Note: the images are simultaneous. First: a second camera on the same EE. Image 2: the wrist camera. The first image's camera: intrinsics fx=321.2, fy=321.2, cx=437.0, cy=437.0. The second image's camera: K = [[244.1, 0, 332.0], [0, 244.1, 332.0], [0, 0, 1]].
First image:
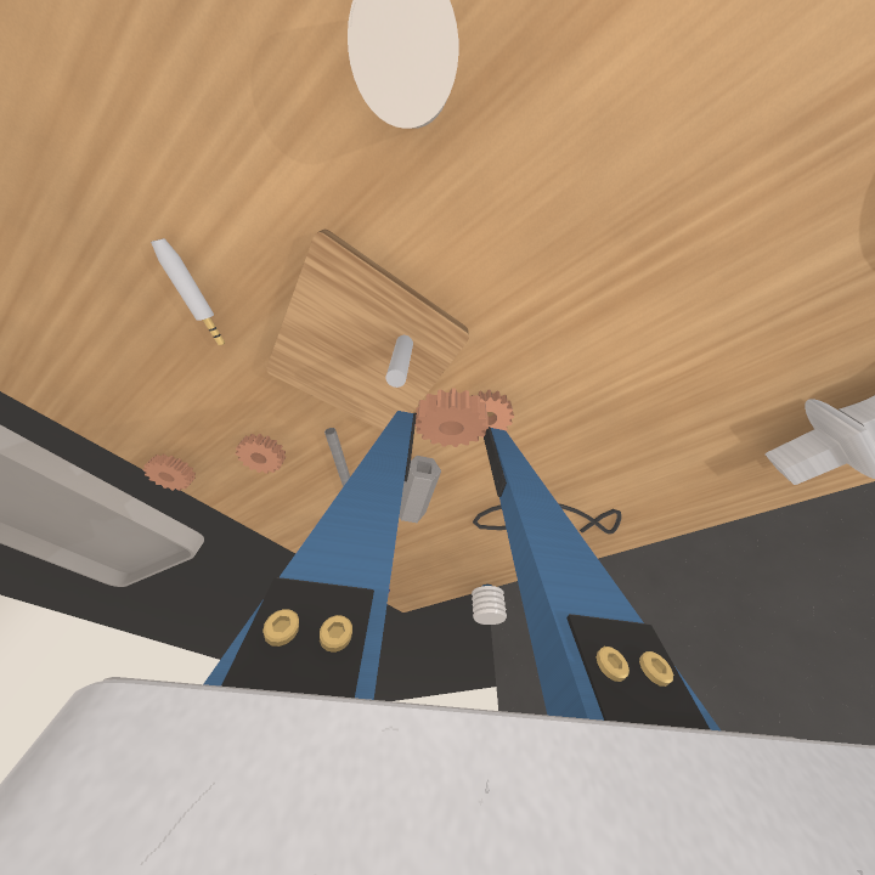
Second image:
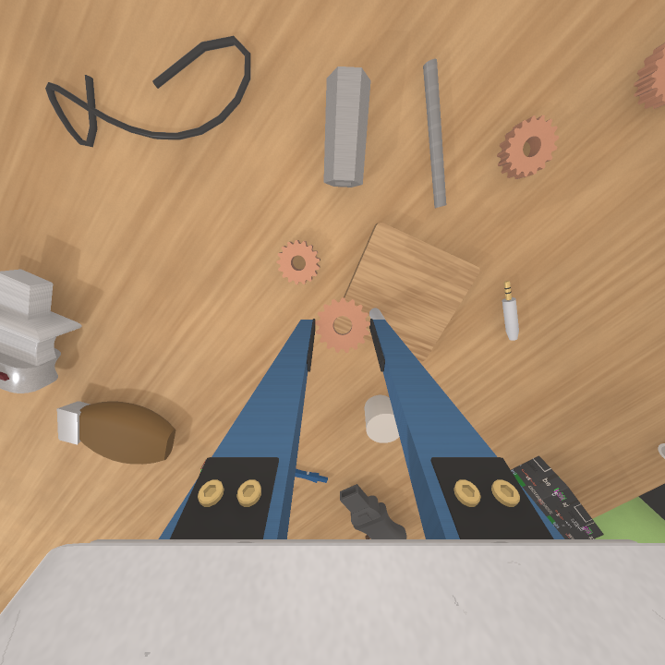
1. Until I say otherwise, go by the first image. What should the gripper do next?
Tilt the held part's back end 17.1° toward the camera, pivoting on its leading end. Shift the held part 24.0 mm left and 8.0 mm toward the camera. Then push it straight on.
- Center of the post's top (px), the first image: (395, 378)
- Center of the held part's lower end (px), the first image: (451, 411)
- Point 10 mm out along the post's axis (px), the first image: (392, 391)
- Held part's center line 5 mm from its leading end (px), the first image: (451, 421)
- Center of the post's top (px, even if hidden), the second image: (383, 330)
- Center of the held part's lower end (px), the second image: (342, 324)
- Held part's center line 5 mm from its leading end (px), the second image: (342, 325)
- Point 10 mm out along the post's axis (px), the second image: (387, 336)
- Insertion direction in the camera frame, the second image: [0.01, -0.36, 0.93]
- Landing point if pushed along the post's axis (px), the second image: (342, 320)
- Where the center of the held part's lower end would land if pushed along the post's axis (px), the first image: (451, 401)
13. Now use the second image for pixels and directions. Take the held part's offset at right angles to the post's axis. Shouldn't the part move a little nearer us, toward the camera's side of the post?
No
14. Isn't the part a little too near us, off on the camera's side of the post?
Yes
